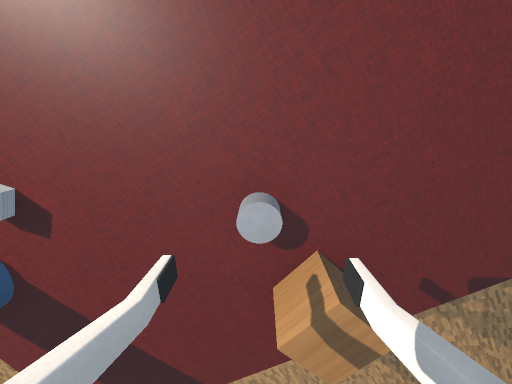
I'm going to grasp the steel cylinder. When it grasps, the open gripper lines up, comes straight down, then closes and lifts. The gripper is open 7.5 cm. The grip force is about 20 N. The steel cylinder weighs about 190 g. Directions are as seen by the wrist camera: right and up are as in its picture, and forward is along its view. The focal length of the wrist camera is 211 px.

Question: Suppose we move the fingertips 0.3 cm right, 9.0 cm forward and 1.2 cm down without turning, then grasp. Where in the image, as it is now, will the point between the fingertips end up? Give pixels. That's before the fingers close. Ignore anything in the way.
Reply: (261, 244)

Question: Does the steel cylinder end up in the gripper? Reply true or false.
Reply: false
